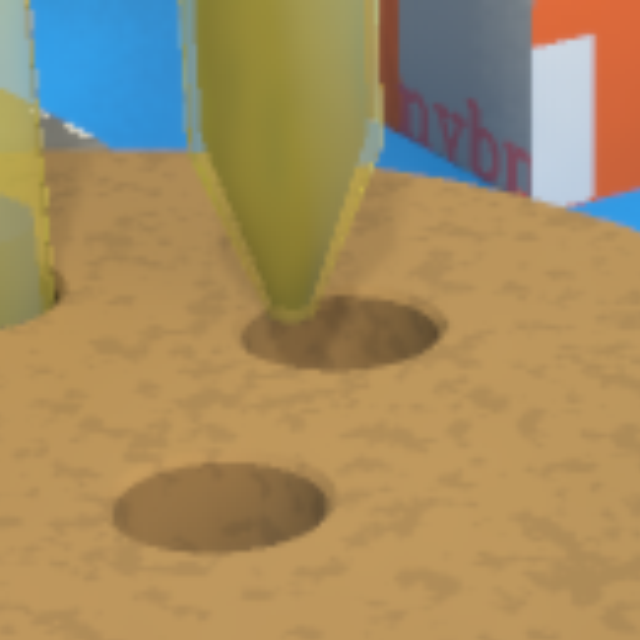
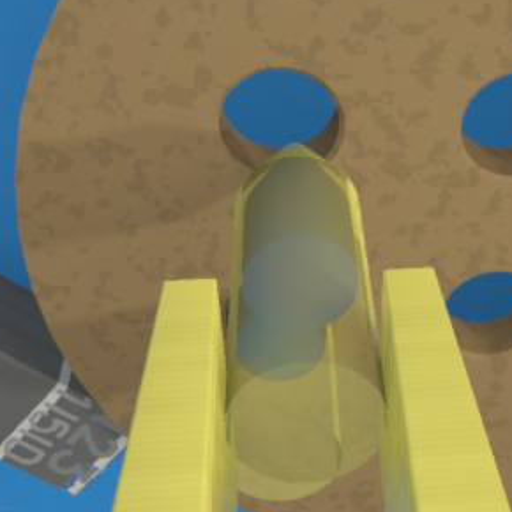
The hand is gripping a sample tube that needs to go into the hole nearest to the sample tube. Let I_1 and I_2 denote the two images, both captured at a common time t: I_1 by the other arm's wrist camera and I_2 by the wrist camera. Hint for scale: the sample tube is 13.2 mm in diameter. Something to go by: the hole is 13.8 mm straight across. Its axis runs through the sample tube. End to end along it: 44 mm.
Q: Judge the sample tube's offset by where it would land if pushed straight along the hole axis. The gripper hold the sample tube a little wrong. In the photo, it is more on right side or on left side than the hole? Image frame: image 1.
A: Left side

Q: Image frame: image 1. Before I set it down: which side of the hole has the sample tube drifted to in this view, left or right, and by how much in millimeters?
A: Left, 3.3 millimeters

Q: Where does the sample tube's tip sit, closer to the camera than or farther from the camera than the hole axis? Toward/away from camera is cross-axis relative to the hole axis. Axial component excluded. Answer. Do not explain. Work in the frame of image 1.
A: closer

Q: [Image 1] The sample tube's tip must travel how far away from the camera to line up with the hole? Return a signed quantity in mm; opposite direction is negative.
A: 0.8

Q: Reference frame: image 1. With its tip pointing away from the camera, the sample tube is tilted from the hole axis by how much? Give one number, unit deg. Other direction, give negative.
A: 0
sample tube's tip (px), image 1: (291, 312)
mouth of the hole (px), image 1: (339, 326)
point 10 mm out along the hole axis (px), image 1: (335, 187)
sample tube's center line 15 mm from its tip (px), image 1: (282, 99)
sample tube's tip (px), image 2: (294, 155)
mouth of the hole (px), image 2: (279, 126)
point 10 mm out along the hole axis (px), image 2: (280, 170)
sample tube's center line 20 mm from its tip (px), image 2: (299, 253)
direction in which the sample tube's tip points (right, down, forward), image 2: [-0.12, -0.54, 0.83]
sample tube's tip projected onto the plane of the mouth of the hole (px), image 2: (294, 149)
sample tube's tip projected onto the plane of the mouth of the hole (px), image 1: (292, 332)

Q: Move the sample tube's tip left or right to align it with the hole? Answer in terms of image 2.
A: left

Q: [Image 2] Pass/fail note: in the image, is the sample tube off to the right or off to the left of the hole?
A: Off to the right

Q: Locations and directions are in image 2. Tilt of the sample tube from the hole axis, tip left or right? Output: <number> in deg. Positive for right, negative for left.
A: 0
